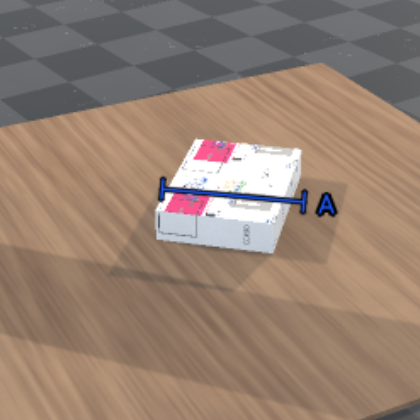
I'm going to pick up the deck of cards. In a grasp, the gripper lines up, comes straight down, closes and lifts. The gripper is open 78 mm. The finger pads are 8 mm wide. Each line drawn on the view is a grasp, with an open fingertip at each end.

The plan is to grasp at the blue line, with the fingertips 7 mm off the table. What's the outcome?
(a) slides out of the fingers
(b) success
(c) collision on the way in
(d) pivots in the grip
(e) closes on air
b
